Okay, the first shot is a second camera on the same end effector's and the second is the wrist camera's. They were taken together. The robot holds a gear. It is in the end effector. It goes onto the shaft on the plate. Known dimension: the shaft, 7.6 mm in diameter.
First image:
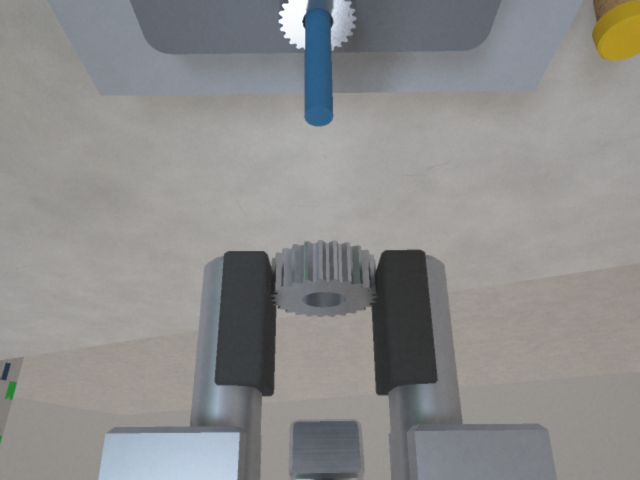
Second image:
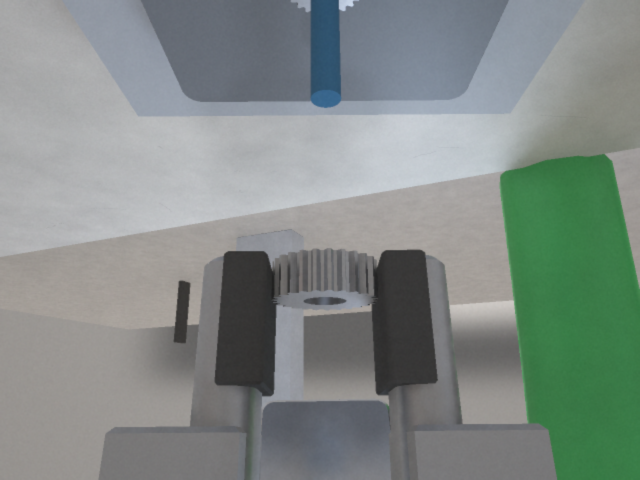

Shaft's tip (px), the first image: (318,116)
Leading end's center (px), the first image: (323,263)
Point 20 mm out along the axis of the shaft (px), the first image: (319,180)
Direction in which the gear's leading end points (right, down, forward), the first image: [-0.01, -0.89, 0.46]
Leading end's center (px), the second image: (324,263)
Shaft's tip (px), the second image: (325,99)
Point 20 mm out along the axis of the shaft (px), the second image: (326,172)
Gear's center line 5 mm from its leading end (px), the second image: (324,285)
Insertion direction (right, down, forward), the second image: [-0.01, -0.95, 0.31]
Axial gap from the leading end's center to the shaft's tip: 42.3 mm
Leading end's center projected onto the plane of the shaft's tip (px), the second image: (323,98)
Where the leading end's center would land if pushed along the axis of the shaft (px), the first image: (321,117)

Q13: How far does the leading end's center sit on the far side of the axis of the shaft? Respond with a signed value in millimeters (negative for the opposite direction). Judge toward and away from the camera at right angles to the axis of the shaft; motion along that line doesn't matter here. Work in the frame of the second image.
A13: -0.2
